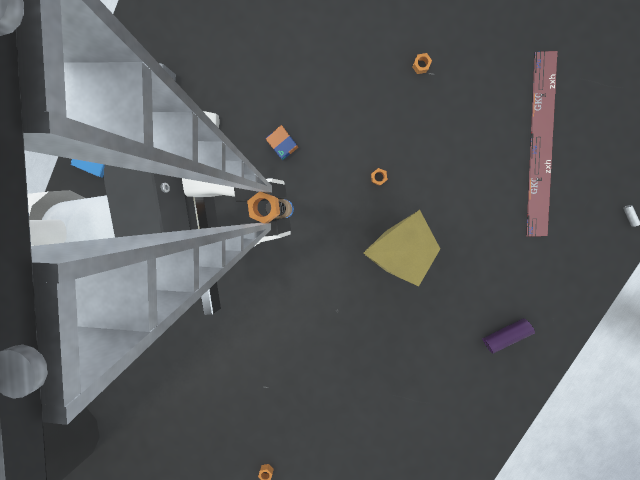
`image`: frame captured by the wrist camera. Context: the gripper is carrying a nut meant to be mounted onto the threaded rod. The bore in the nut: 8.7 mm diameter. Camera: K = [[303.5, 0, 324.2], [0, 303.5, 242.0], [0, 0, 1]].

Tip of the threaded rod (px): (273, 208)
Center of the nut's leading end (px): (266, 207)
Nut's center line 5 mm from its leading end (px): (263, 207)
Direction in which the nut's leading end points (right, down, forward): [0.10, -0.10, 0.99]
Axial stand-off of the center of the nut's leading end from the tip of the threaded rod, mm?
Can't tell exactly when looking along the axis: probably 0 to 9 mm. A side view would help.
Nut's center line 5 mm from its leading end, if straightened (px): (264, 207)
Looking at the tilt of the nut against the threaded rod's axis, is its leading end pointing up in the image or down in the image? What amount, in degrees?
0°
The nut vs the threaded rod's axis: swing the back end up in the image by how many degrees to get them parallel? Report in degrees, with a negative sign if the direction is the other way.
0
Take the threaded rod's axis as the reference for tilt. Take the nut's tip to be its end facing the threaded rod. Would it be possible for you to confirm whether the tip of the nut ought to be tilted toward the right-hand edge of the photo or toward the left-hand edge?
It ought to be tilted toward the left-hand edge.
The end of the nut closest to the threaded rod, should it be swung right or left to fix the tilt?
It should be swung left.
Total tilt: 7°
